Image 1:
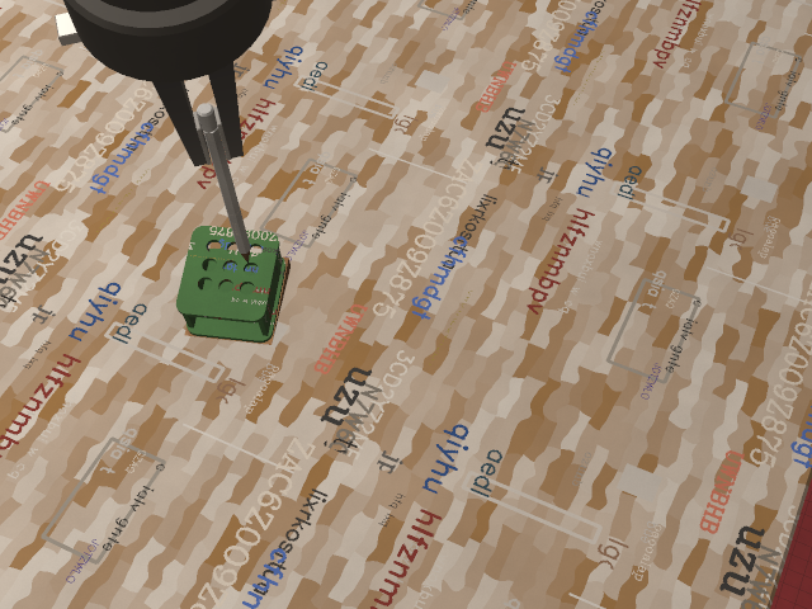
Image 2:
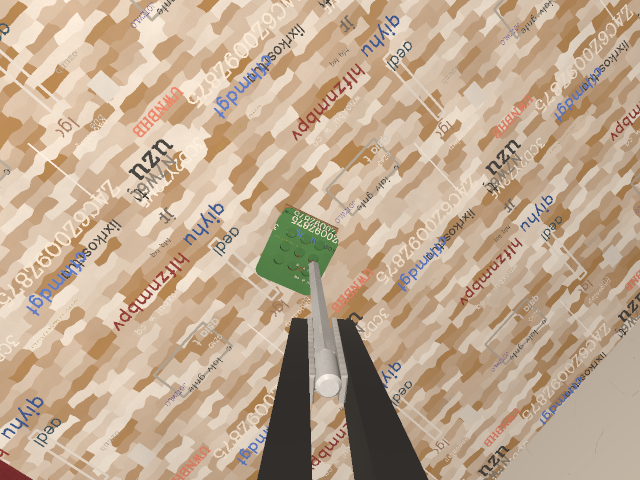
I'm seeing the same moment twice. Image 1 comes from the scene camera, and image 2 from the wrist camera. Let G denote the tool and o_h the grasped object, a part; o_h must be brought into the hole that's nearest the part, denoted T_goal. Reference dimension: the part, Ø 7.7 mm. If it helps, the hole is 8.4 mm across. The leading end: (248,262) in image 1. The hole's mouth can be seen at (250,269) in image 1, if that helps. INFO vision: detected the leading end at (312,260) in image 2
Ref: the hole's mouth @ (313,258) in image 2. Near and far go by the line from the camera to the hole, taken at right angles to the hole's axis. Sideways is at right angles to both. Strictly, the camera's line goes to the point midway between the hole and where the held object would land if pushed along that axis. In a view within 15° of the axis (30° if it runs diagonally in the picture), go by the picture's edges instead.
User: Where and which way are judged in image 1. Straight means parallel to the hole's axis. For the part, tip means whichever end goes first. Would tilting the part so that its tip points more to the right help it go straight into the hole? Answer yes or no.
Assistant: yes
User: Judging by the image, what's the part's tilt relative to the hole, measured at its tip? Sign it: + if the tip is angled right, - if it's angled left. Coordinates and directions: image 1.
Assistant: -1.9°
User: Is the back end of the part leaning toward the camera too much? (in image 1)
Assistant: No
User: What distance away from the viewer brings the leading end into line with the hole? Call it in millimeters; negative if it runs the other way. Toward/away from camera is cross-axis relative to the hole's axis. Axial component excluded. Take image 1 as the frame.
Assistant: -0.8
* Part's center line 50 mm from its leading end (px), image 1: (234,213)
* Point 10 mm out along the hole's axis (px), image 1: (248,261)
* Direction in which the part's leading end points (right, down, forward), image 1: [0.03, 0.48, 0.88]
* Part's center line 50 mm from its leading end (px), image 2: (315,283)
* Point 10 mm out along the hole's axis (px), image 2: (313,263)
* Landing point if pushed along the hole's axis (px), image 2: (312,257)
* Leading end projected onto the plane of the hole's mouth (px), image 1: (250,268)
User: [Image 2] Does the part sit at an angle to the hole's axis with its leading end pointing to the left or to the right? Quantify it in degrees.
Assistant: Left, 1.8°
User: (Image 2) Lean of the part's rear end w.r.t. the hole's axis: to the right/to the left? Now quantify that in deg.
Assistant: Right, 1.8°
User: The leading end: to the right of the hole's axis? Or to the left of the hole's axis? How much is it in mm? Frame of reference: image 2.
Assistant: Left, 0.3 mm
